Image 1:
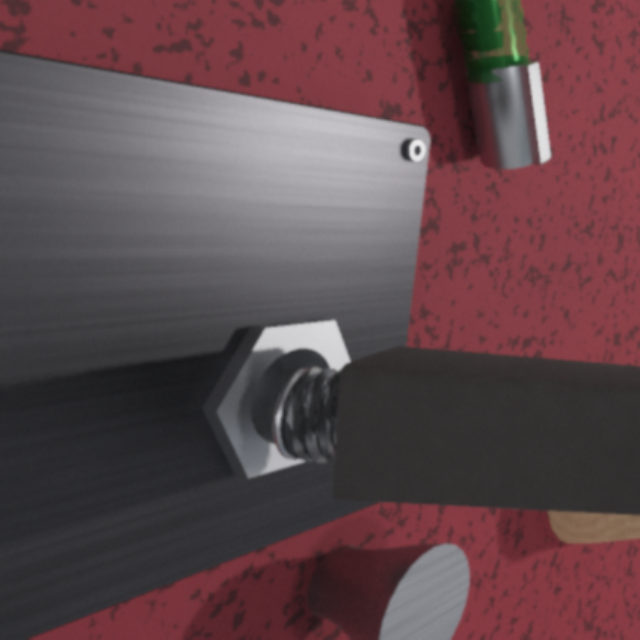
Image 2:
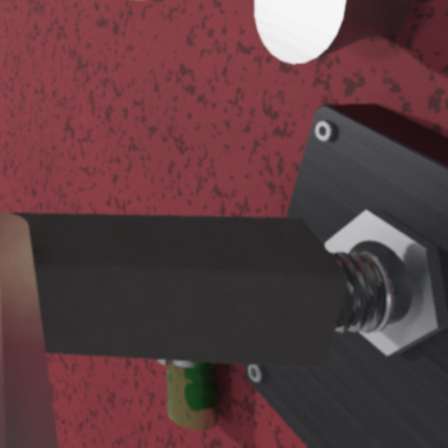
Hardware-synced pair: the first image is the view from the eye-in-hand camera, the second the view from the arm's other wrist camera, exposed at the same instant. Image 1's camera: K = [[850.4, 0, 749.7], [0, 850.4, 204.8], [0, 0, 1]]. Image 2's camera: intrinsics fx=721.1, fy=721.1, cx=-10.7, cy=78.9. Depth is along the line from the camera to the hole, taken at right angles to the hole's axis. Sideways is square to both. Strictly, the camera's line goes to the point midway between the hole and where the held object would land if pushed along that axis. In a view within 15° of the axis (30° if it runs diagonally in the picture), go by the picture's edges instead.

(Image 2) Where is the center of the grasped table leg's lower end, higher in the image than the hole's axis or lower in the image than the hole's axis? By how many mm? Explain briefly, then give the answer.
Leading end at (372, 292), hole at (376, 281)
Gap along the axis ≈ 5.9 mm
Pushed straight in, it lands at (394, 289)
Its miss has a component of 9.8 px down in the image
Scale that way ≈ 5.18 px/mm
Offset = 9.8 / 5.18 = 1.9 mm
=> lower, 1.9 mm
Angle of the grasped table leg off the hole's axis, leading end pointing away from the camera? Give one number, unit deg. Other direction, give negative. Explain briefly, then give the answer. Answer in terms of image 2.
If it were straight, the grasped table leg would be seen about 45° from end-on
It's seen about 61° from end-on
Its rear end leans 61 - 45 = 16° away from the camera, so its leading end points toward the camera
=> -16
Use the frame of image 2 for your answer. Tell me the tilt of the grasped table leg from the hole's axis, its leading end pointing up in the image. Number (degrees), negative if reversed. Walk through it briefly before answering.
Leading end at (372, 292)
50 mm back along its center line: (126, 283)
If it were straight, that would be at (158, 321)
The difference has a component of 43.4 px up in the image
At about 5.57 px/mm, that's 43.4 / 5.57 = 7.8 mm
Its rear end leans asin(7.8 / 50) = 9° that way, so its leading end points down in the image
=> -9
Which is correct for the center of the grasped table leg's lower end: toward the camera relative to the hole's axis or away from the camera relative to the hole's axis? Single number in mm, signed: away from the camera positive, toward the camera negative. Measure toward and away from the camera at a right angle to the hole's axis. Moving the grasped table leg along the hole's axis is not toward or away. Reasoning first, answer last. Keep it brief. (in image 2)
Image 2: leading end at (372, 292), hole at (376, 281)
Image 1: leading end at (298, 412), hole at (293, 395)
Let g be the gap along the axis, d the offset away from image 2's camera, and s the offset downward in image 2
s ≈ 1.9 mm
In image 2 it looks 1.3 mm out along the axis: 0.7 g + 0.72 d - 0.01 s = 1.3
In image 1 it looks 2.5 mm across the axis (down is positive): -0.88 d - 0.48 s = 2.5
Solving: g = 5.9 mm, d = -3.9 mm
=> -3.9
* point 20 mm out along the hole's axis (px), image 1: (381, 417)
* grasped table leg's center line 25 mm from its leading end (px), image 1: (440, 422)
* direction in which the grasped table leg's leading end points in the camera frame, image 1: [-1.00, -0.06, 0.04]
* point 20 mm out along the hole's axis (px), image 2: (300, 291)
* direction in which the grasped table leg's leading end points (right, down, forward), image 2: [1.00, 0.04, 0.03]
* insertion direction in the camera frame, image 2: [0.94, -0.01, 0.33]
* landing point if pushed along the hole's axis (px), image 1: (272, 406)
